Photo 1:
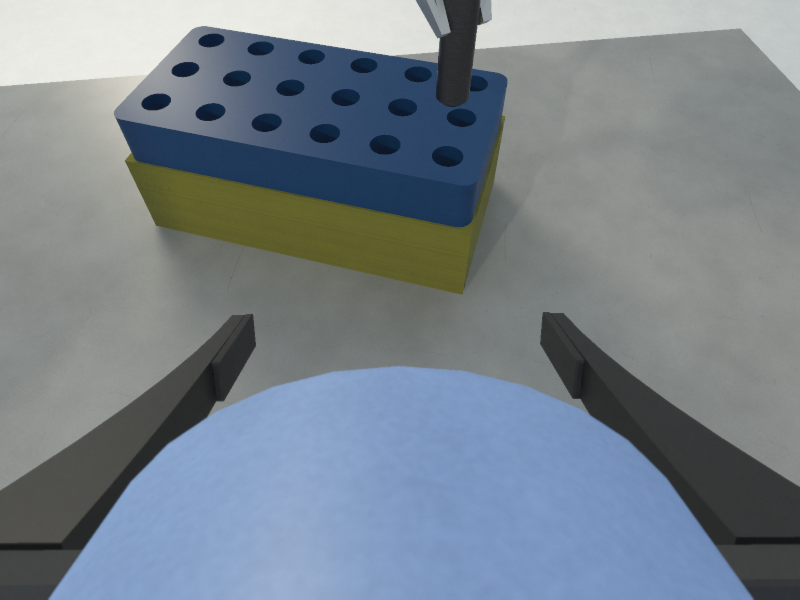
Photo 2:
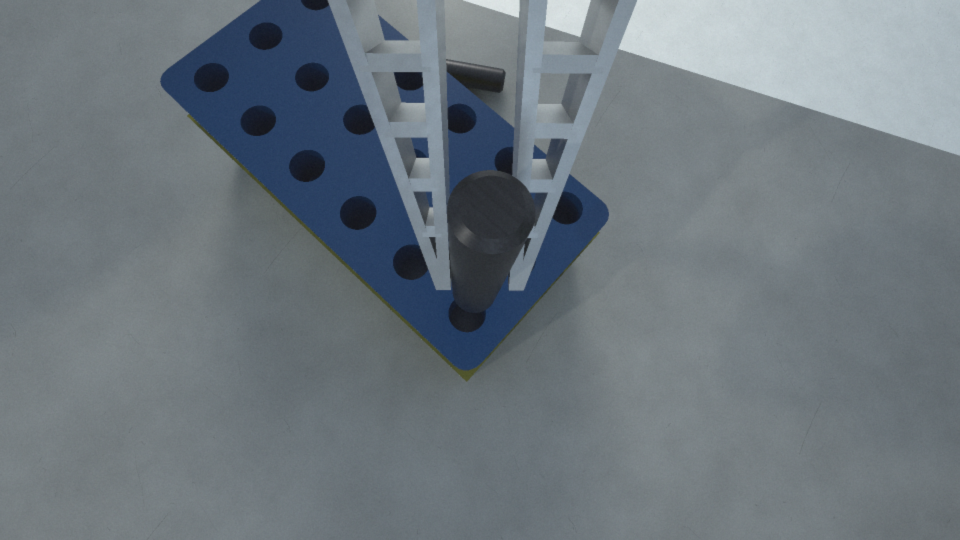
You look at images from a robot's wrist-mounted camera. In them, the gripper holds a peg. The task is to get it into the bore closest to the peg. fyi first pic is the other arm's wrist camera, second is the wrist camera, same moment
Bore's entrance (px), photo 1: [447, 156]
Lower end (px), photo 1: [451, 99]
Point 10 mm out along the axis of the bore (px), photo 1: [449, 139]
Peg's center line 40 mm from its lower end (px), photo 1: [460, 13]
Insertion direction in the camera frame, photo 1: [0.00, 0.59, 0.80]
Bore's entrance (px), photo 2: [467, 313]
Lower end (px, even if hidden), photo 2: [474, 292]
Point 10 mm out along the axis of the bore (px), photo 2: [467, 309]
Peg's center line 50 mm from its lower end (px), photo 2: [482, 255]
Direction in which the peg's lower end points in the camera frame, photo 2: [-0.05, 0.23, 0.97]
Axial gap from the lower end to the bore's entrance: 30 mm
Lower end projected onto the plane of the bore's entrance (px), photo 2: [471, 305]
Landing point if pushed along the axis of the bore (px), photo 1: [447, 151]
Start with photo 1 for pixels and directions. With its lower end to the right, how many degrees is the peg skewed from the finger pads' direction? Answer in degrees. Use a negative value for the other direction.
-3
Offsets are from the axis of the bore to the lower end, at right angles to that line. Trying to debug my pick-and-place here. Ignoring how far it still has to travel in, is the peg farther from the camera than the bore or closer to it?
Farther
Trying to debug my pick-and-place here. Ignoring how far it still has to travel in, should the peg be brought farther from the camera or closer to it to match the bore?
Closer
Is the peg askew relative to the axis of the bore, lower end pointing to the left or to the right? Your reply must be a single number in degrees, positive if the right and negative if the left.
0
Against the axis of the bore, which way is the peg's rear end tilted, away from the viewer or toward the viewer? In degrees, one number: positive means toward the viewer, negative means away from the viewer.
1
